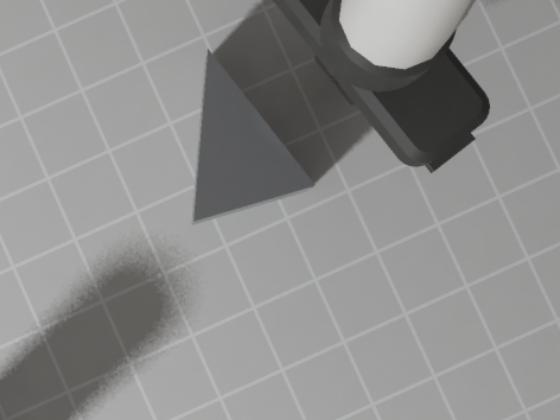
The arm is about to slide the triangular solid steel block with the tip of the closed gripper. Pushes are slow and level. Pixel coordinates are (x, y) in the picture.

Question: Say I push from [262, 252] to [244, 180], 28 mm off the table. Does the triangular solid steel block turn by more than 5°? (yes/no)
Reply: no
